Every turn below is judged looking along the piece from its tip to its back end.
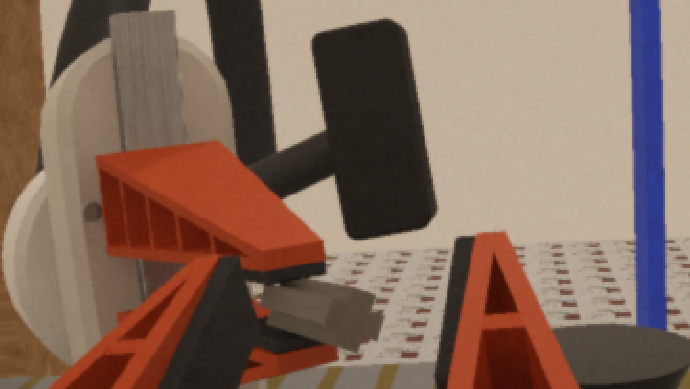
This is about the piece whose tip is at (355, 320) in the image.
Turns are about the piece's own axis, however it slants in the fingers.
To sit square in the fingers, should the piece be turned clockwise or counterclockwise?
Counterclockwise
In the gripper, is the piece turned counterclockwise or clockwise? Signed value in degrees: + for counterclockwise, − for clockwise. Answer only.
-27
